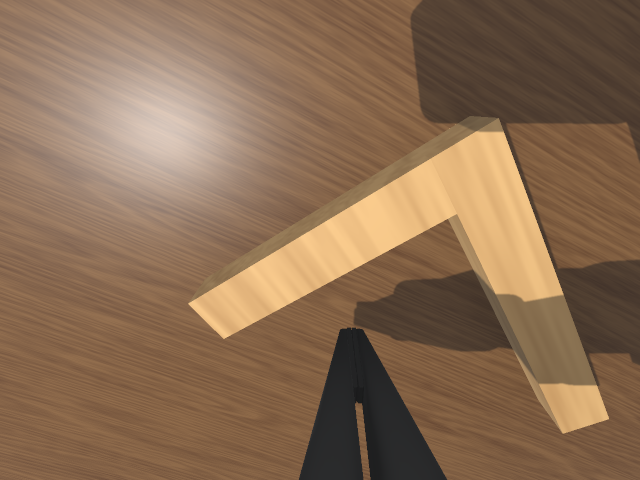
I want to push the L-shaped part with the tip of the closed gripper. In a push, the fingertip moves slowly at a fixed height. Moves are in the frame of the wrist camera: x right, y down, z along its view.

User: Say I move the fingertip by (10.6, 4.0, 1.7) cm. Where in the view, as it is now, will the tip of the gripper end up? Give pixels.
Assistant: (588, 413)

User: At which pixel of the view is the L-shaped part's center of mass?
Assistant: (444, 283)

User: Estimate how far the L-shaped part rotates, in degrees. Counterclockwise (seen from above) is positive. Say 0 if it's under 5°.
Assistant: 9

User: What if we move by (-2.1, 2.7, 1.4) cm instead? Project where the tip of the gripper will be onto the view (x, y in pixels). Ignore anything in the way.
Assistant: (299, 387)
